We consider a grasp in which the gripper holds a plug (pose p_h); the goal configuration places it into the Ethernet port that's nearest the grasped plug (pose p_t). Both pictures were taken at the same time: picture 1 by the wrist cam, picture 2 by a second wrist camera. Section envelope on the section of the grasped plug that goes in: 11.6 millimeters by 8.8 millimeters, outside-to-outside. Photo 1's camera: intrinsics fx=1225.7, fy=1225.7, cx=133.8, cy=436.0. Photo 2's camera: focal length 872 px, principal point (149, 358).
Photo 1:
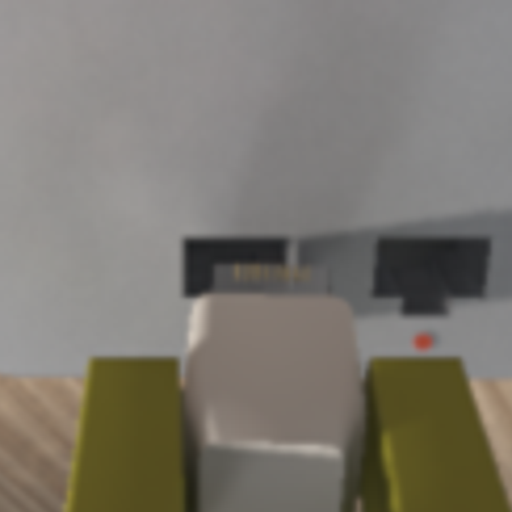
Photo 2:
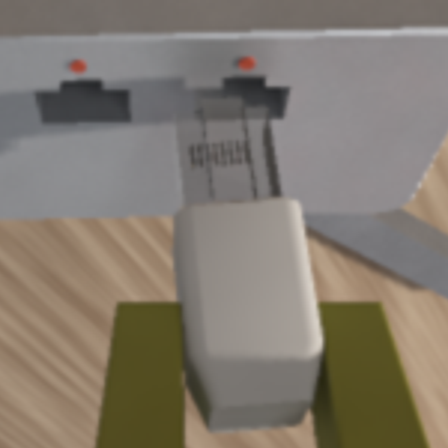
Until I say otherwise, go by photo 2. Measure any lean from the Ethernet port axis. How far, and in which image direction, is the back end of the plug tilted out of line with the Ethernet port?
4° to the right

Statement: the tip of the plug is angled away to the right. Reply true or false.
false

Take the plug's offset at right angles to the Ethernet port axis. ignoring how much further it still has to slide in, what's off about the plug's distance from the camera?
it's too close

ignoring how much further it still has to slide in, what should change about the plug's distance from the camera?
make it farther

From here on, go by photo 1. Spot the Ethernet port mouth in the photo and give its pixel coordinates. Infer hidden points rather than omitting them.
(239, 267)

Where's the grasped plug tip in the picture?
(270, 293)

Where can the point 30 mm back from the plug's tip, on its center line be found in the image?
(269, 440)

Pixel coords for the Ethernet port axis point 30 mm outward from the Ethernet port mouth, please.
(256, 393)

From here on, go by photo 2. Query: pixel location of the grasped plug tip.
(219, 124)

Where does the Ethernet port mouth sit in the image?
(240, 104)

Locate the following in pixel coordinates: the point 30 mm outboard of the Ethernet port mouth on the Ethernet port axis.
(252, 319)

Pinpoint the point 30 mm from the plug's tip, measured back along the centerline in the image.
(248, 342)

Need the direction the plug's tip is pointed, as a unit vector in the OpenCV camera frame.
[-0.08, -0.93, 0.36]

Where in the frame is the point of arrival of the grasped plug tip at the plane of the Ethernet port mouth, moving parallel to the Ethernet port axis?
(217, 98)

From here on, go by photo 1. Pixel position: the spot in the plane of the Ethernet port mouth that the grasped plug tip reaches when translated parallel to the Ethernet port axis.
(267, 280)

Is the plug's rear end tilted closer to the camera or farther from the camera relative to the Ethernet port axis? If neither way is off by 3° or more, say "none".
none
